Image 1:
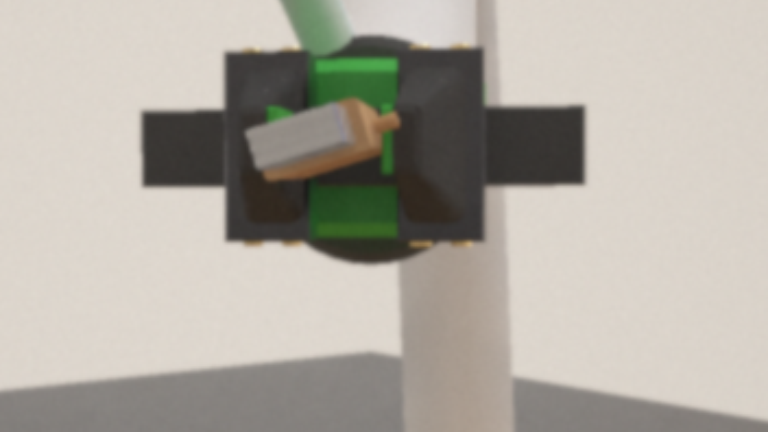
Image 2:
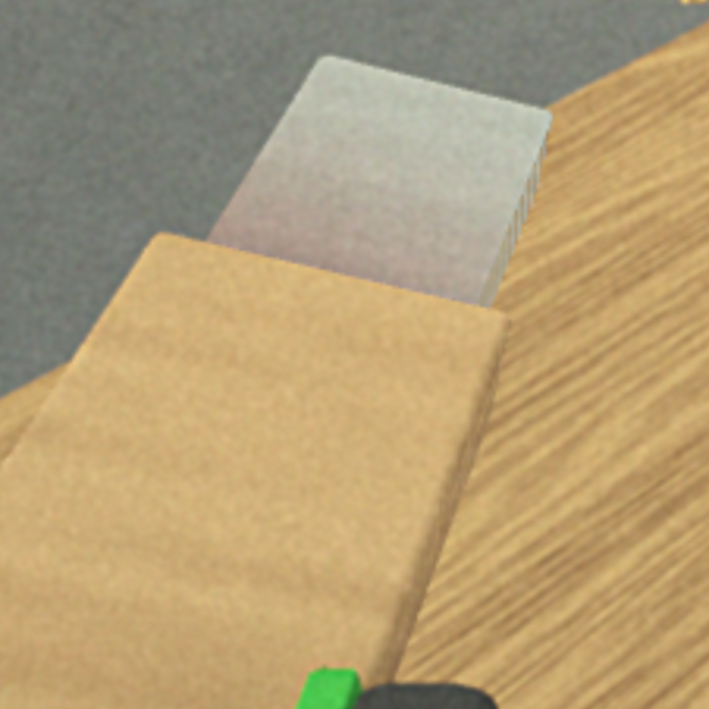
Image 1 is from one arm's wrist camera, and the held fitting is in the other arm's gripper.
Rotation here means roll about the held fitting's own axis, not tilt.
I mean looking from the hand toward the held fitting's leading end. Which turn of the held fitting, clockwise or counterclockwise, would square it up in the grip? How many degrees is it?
17 deg counterclockwise
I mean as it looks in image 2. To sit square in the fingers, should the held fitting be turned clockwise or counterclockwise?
Counterclockwise
